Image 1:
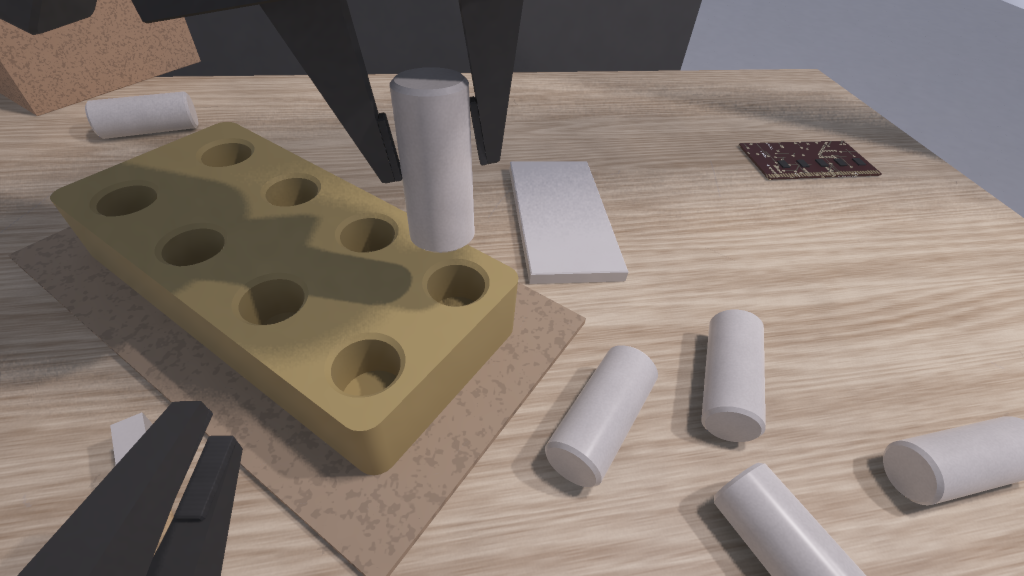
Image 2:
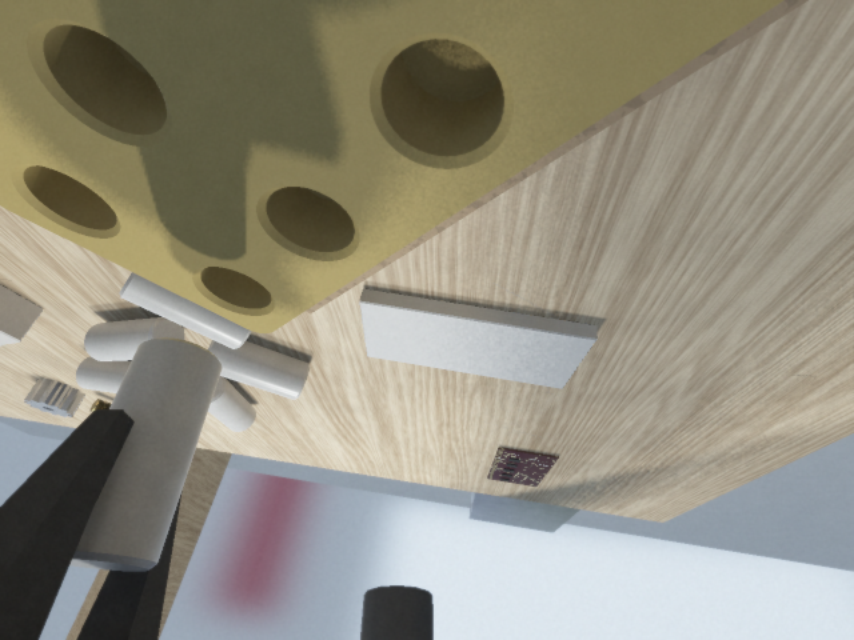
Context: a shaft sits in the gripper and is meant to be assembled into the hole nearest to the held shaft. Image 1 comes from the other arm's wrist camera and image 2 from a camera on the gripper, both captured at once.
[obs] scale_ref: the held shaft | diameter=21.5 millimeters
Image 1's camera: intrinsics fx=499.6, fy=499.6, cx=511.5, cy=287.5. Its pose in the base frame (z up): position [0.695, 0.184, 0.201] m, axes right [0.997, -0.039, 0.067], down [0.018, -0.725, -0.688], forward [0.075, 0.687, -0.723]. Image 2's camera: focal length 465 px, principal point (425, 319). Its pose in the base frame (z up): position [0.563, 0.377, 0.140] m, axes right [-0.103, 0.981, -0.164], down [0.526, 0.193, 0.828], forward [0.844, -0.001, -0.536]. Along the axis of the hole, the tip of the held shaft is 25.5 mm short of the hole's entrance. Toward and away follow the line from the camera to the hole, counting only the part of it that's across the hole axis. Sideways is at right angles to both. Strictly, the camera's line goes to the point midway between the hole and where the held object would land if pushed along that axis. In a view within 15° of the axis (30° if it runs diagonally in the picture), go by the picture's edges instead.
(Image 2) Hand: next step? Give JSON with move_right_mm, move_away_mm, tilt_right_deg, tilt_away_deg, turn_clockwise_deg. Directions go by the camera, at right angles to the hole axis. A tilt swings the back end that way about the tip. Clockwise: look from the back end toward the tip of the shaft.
{"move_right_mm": 5.1, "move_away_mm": 2.0, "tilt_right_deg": -5, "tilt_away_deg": 5, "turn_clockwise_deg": 0}
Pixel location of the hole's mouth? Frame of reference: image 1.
(456, 281)
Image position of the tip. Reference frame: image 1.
(442, 236)
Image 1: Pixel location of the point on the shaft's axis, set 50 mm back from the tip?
(429, 83)
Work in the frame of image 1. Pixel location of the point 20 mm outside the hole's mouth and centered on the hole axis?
(455, 241)
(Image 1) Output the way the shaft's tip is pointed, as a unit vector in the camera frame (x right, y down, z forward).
[-0.02, 0.77, 0.64]
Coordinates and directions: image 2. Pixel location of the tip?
(182, 355)
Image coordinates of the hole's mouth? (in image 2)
(234, 292)
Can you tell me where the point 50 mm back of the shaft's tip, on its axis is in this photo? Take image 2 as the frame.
(103, 557)
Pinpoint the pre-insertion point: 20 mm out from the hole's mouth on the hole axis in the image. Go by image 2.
(208, 348)
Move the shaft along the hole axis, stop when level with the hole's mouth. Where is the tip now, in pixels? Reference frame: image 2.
(219, 283)
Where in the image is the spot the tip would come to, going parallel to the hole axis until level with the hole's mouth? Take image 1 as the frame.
(444, 288)
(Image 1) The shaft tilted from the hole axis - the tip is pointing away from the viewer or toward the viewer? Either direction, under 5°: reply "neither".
toward
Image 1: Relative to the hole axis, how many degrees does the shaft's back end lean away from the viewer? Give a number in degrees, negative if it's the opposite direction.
7
